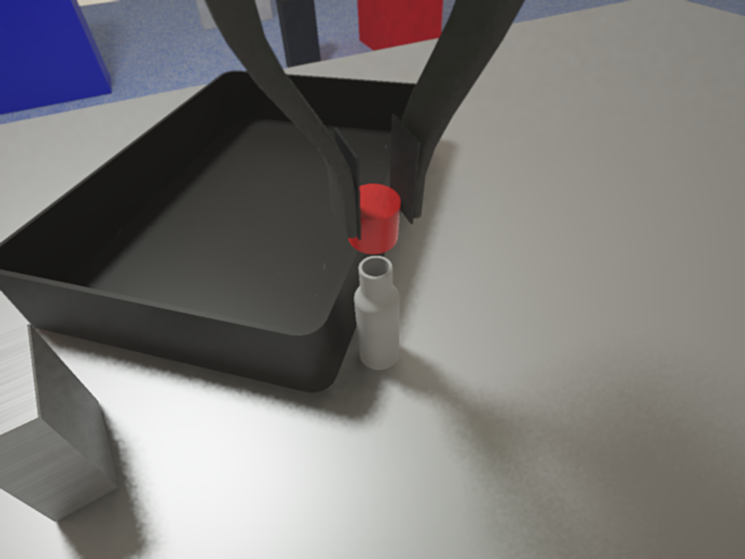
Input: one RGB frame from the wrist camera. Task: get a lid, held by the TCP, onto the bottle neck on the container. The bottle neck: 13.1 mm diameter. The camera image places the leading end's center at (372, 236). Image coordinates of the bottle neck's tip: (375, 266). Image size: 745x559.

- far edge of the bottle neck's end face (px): (375, 255)
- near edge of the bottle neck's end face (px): (376, 278)
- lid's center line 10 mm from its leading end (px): (373, 215)
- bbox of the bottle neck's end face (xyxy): [358, 255, 392, 278]
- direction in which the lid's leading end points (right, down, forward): [-0.01, 0.62, 0.78]
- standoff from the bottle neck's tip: 17.2 mm
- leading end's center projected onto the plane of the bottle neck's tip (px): (374, 270)
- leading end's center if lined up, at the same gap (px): (373, 232)
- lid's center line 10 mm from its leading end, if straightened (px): (371, 213)

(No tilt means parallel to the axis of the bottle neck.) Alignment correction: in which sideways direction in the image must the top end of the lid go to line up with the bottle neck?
Left

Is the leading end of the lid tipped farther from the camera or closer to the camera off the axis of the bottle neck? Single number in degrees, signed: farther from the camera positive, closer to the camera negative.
+6.6

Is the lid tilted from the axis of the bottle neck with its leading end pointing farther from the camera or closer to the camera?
farther

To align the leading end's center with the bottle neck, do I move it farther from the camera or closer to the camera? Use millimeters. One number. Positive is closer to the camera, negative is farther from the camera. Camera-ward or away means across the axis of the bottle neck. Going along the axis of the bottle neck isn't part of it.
-2.3

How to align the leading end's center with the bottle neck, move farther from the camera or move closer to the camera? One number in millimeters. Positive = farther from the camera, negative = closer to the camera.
+2.3
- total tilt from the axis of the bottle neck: 7.1°
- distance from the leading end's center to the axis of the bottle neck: 2.3 mm
